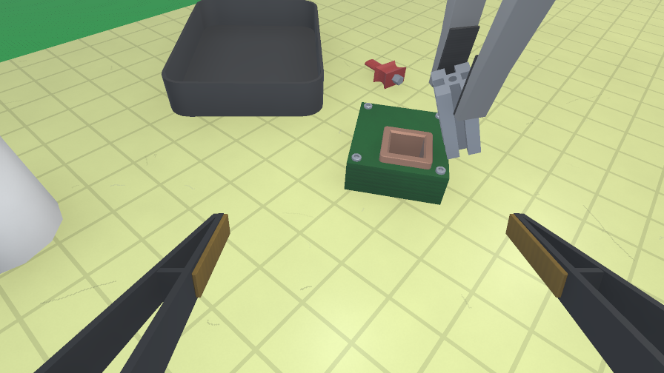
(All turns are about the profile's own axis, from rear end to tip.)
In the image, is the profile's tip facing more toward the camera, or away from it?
away
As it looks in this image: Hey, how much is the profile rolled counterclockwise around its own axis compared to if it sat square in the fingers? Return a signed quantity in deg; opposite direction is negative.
-17
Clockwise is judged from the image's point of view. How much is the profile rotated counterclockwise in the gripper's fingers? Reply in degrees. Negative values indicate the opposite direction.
-17
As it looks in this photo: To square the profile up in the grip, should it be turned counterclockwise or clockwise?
counterclockwise
